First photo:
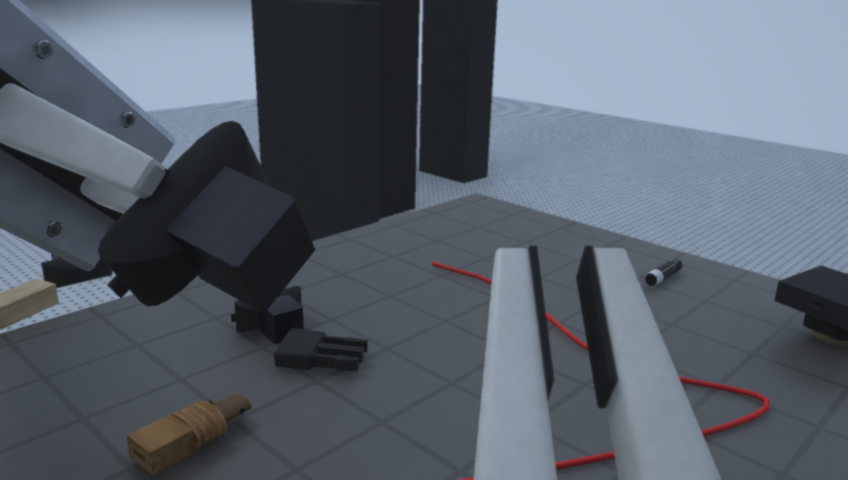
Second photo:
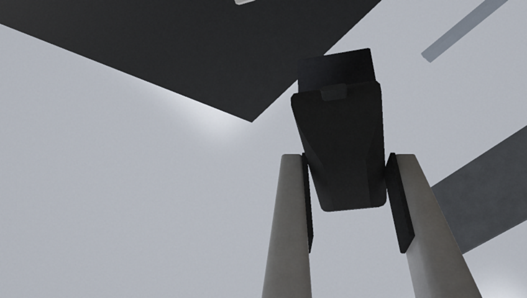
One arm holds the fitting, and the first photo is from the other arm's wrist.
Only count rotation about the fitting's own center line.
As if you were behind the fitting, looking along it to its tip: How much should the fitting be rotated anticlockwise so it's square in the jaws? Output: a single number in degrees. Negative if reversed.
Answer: -14
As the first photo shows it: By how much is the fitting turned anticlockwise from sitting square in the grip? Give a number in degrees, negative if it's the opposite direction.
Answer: -14
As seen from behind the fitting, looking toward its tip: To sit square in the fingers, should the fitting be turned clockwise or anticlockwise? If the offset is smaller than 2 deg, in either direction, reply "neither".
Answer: clockwise
